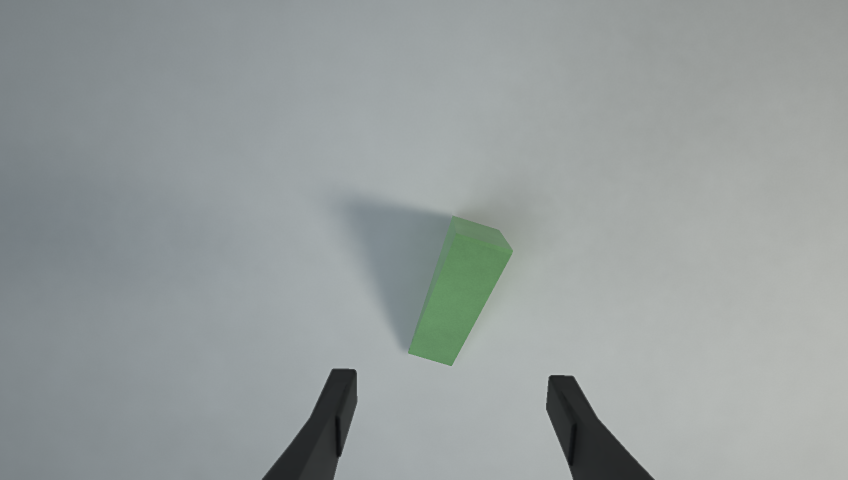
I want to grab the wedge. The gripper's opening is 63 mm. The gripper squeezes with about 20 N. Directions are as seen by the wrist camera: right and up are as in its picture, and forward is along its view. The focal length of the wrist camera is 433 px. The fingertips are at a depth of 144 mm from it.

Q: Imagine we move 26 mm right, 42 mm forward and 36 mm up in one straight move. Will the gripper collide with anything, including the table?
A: No.

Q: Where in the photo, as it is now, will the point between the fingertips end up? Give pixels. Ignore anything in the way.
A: [505, 271]

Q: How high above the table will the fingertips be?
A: 57 mm
